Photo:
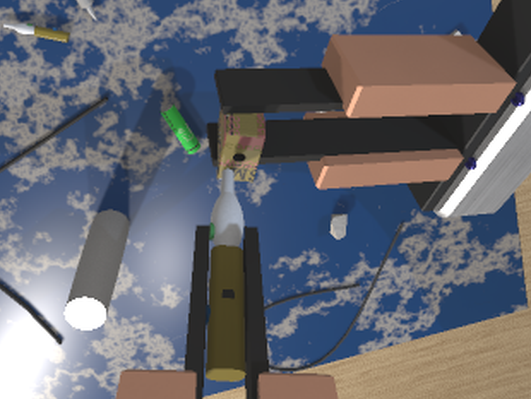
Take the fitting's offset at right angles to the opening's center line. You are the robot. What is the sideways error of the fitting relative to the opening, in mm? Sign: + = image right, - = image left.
-4 mm
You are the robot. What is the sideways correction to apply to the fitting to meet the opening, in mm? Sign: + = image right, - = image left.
+4 mm
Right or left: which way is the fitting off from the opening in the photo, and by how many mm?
Left, 4 mm
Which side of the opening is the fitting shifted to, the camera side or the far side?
The far side, 7 mm.
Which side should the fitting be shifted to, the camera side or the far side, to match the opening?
The camera side, 7 mm.
